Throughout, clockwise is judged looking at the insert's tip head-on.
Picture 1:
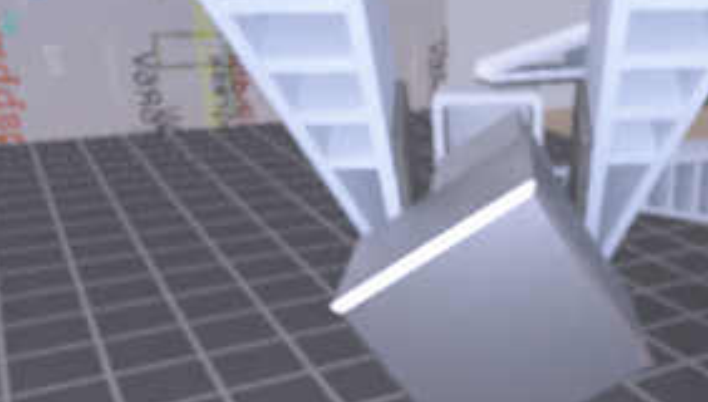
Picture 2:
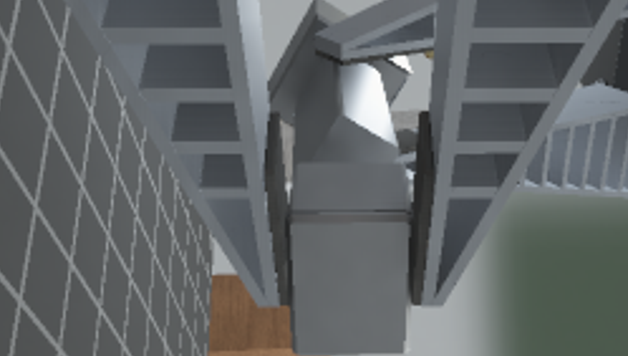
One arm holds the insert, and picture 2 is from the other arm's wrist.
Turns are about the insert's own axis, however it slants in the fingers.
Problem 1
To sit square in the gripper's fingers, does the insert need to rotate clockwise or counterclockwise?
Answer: Counterclockwise

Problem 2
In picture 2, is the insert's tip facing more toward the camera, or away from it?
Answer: Toward

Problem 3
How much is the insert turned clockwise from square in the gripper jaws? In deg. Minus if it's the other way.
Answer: 32
